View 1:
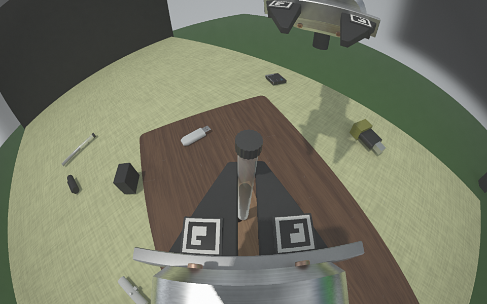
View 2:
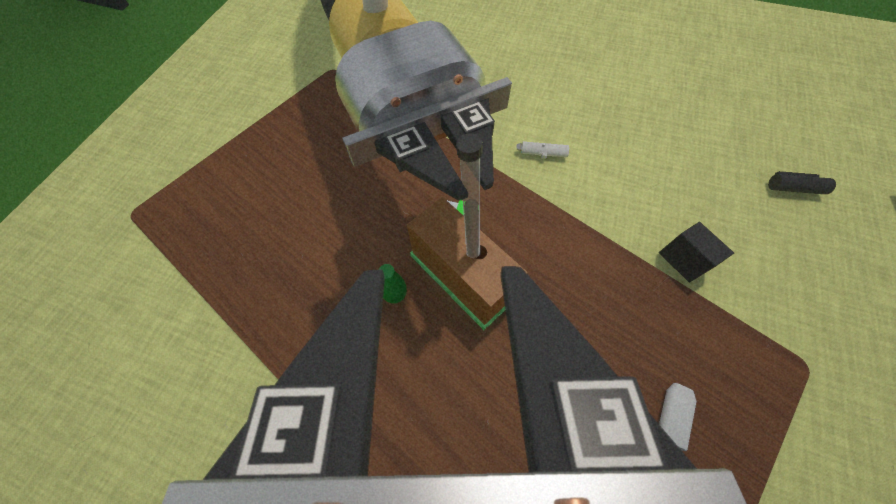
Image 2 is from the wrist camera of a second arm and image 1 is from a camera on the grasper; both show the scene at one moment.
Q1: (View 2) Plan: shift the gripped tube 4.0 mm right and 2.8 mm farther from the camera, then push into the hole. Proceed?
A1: Not yet. Swing the gripped tube's top 4° right, pivoting on its bottom. Then make that move, and push it straight in.
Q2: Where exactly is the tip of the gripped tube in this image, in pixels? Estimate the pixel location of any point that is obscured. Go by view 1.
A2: (242, 215)
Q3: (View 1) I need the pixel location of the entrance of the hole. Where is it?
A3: (237, 216)
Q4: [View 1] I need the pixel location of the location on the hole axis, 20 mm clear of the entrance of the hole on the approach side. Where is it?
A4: (236, 208)
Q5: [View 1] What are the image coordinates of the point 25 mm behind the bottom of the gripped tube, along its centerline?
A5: (243, 205)
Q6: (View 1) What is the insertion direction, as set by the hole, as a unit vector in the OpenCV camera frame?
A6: [0.03, 0.63, 0.78]
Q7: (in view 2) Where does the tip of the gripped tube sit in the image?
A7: (473, 252)
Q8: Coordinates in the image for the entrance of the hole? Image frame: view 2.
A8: (479, 252)
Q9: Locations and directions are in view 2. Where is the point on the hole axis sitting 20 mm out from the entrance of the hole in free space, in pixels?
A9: (481, 238)
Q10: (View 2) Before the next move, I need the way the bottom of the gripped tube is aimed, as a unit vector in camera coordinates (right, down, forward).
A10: [0.10, 0.46, 0.88]
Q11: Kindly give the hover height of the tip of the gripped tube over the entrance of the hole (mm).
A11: 3.2
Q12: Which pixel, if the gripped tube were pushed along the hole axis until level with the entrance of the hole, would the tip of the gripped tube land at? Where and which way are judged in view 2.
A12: (472, 254)
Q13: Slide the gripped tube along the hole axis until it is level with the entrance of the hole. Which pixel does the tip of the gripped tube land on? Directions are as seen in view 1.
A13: (243, 216)
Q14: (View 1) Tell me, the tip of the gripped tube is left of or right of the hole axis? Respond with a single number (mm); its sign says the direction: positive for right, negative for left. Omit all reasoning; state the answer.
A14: 4.8
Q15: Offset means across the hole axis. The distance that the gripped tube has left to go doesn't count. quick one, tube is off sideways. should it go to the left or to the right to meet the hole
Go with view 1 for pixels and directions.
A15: to the left
